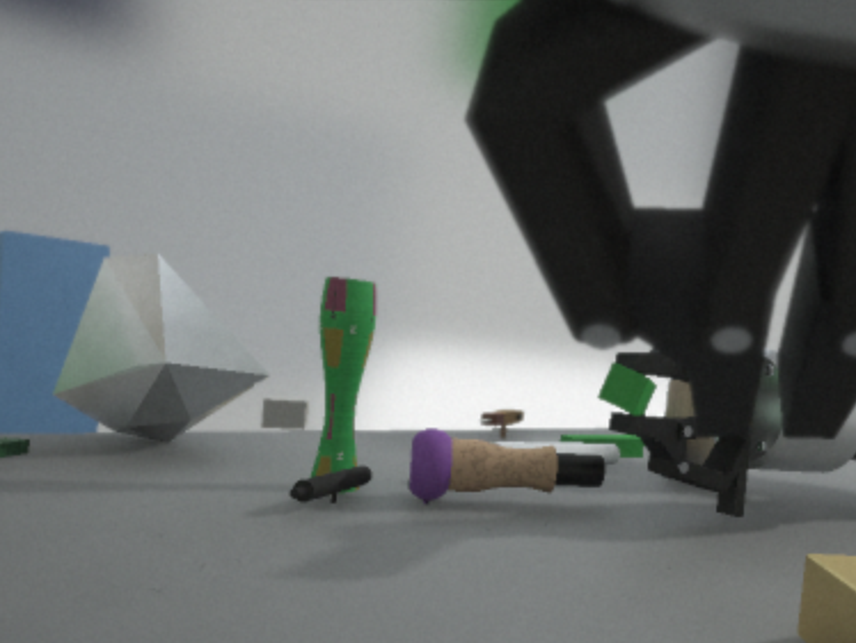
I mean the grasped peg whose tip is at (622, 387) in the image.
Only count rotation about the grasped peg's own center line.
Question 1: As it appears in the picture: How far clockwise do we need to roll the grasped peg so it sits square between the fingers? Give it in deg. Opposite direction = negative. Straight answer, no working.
-18
